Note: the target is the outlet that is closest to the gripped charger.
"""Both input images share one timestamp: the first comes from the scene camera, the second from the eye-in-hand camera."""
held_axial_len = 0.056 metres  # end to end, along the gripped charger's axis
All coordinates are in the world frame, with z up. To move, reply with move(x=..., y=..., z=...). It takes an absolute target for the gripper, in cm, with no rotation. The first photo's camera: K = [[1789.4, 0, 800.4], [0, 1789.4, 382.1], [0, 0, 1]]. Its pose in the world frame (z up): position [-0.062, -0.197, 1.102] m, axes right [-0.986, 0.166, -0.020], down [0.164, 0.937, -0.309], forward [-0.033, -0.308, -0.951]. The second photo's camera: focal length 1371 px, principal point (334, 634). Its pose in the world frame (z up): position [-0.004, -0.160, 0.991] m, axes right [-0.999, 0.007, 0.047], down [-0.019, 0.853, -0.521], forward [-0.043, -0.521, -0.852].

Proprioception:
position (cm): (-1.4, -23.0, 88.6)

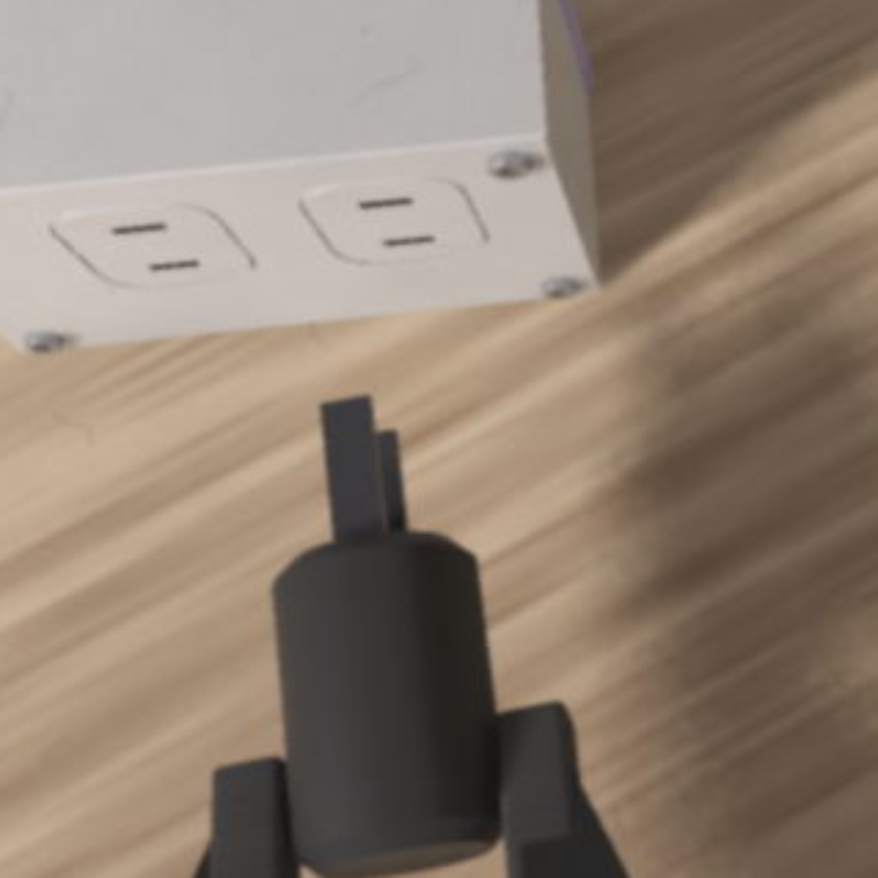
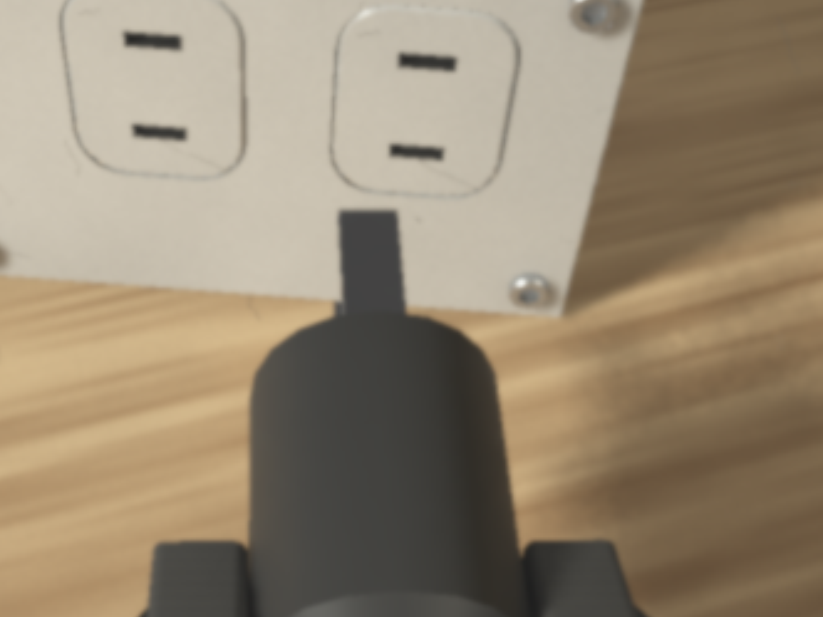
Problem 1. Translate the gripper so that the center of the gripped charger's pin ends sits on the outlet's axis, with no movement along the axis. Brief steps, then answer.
Now at (-1.4, -23.0, 88.6)
Move by (-0.6, 0.0, 0.0)
x: -1.4 - 0.6 = -2.0
y: -23.0 + 0.0 = -23.0
z: 88.6 + 0.0 = 88.6
=> move(x=-2.0, y=-23.0, z=88.6)
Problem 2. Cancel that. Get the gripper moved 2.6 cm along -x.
move(x=-4.0, y=-23.0, z=88.6)
